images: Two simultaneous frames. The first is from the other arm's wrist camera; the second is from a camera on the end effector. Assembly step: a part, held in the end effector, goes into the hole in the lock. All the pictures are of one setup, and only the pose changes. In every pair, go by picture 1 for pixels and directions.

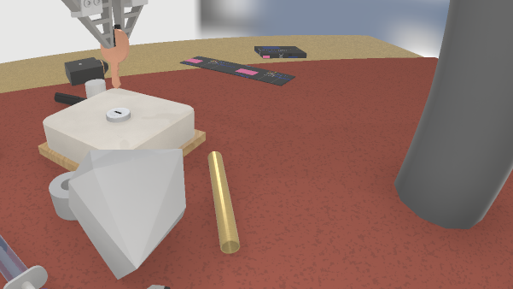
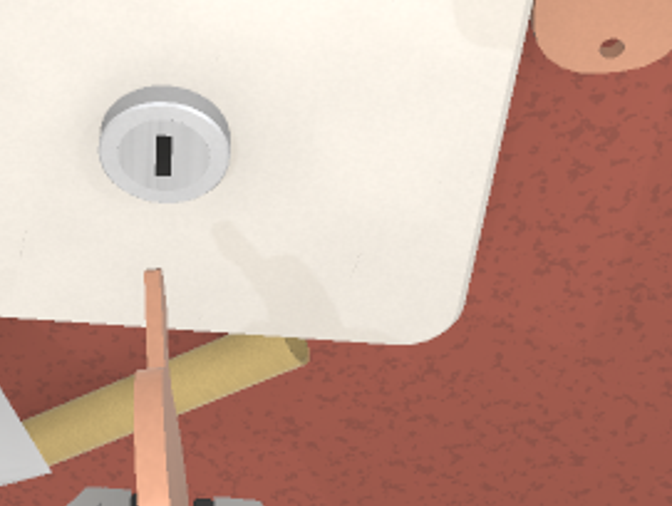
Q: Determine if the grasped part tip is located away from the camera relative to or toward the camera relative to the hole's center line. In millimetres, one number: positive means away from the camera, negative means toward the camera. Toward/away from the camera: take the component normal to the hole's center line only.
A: -1.7
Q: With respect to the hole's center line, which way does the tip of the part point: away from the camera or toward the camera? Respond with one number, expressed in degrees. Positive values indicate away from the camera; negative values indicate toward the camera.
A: -5
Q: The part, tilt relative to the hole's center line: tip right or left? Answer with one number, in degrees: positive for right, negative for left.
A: -2
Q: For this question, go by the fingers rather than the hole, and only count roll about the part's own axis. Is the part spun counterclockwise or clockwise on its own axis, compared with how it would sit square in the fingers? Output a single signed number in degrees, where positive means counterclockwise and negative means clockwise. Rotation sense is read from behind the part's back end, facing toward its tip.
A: 9
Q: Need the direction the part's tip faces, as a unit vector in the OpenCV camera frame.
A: [0.01, 0.93, 0.37]

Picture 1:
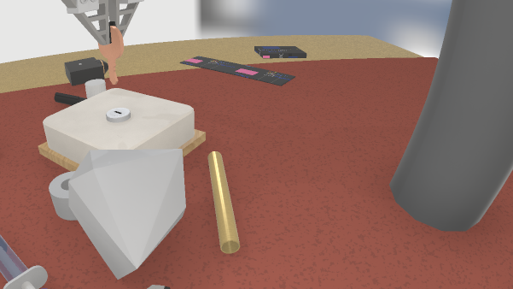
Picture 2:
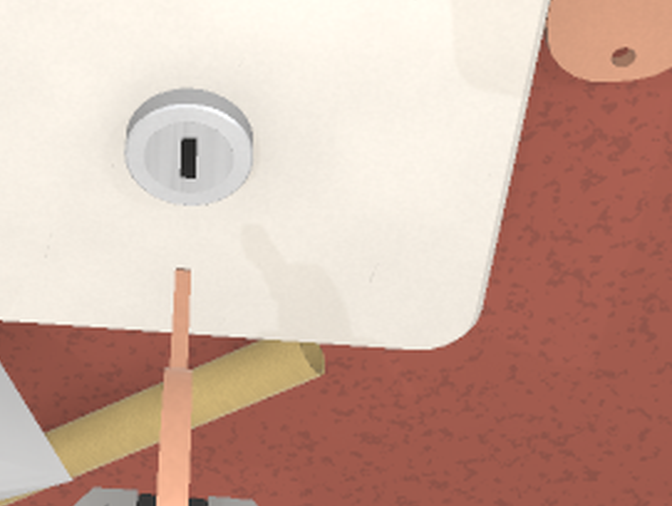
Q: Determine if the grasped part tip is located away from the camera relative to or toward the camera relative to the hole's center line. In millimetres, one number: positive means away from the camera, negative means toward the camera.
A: 0.0
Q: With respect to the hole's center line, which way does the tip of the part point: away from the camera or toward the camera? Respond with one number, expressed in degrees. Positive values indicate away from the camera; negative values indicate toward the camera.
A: 0
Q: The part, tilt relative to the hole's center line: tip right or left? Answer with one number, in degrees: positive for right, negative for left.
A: 0
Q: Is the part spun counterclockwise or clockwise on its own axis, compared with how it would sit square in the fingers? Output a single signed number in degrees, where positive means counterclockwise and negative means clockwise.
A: 0
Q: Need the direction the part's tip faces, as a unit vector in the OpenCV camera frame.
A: [0.02, 0.89, 0.46]
